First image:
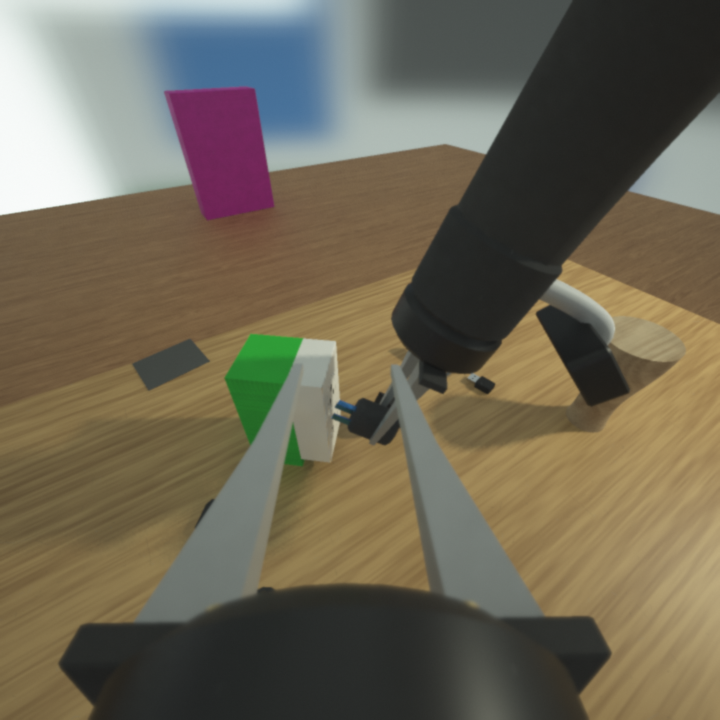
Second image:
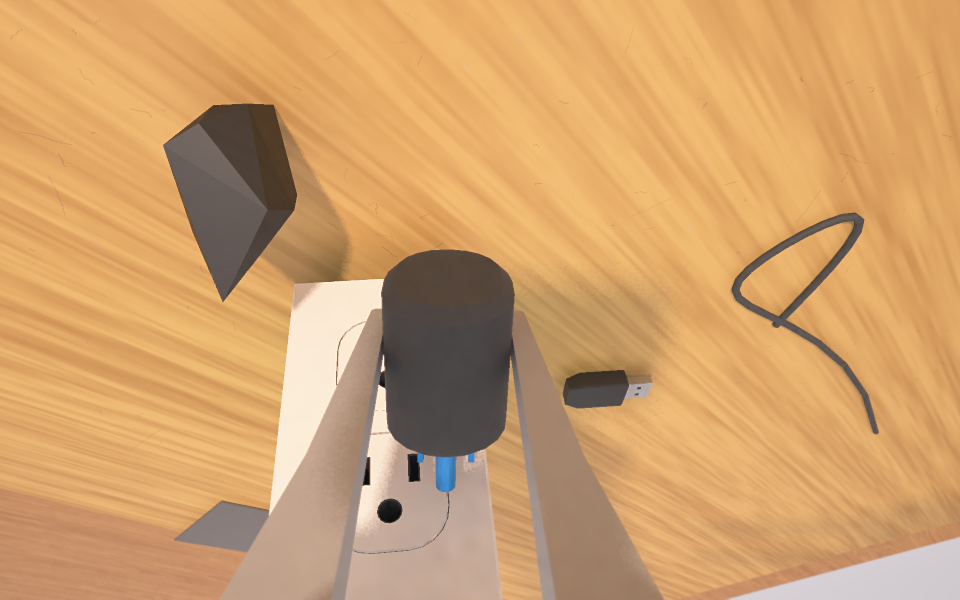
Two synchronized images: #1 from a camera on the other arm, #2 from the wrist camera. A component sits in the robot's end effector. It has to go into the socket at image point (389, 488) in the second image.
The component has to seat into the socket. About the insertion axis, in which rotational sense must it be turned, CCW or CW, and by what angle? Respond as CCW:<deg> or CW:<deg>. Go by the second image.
CCW:4
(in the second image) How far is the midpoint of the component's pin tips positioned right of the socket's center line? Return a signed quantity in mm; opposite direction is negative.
15
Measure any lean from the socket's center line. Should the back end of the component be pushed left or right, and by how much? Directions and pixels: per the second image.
Left, 4°
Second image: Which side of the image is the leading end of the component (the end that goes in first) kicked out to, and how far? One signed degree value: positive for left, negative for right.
4°
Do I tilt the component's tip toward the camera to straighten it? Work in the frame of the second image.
No.
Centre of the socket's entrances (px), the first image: (331,392)
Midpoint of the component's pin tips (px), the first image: (336,406)
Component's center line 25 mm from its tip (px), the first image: (363,417)
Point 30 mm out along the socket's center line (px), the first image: (365,395)
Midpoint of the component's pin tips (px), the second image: (445,469)
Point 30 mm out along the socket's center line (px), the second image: (378,431)
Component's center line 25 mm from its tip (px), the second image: (446,387)
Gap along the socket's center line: 7 mm
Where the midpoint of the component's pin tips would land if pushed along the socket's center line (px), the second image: (446,480)
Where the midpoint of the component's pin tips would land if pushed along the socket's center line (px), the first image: (328,405)
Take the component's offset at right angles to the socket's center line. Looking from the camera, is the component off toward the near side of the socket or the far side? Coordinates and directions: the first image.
Near side
